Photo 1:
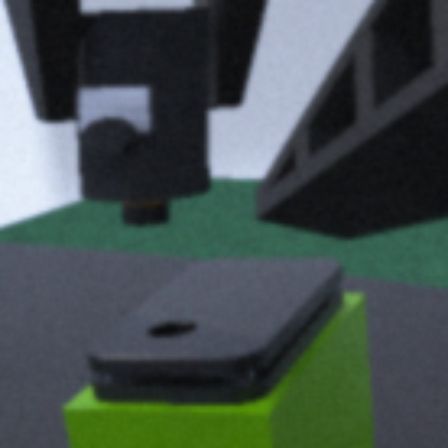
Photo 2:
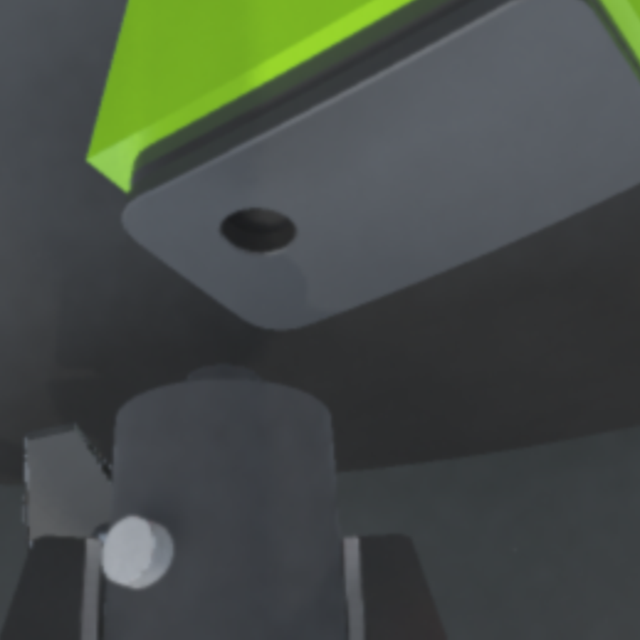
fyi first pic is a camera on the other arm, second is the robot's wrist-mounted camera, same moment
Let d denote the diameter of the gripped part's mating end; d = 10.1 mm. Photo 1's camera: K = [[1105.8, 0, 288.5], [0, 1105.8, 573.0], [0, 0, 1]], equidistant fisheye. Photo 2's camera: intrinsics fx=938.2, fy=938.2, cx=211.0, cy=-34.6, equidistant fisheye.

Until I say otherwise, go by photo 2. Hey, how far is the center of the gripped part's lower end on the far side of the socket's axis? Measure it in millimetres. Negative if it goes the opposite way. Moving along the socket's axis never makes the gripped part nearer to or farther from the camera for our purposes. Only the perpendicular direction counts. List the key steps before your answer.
Photo 2: tip at (223, 381), socket at (258, 232)
Photo 1: tip at (146, 222), socket at (172, 328)
Let g be the gap along the axis, d the offset away from photo 2's camera, and s the offset to the right in photo 2
s ≈ -3.0 mm
In photo 2 it looks 20.3 mm out along the axis: 0.79 g + 0.61 d + 0.01 s = 20.3
In photo 1 it looks 23.2 mm out along the axis: 0.95 g - 0.28 d + 0.12 s = 23.2
Solving: g = 25.1 mm, d = 0.9 mm
Answer: +0.9
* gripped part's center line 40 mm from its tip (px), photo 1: (140, 33)
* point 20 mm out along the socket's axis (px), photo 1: (160, 241)
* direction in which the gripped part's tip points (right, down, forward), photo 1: [0.00, 0.87, 0.49]
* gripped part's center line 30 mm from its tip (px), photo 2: (224, 599)
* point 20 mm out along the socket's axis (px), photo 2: (249, 348)
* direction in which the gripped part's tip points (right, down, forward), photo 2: [0.00, -0.61, 0.80]
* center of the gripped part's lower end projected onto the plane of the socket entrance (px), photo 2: (237, 234)
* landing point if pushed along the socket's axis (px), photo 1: (161, 333)
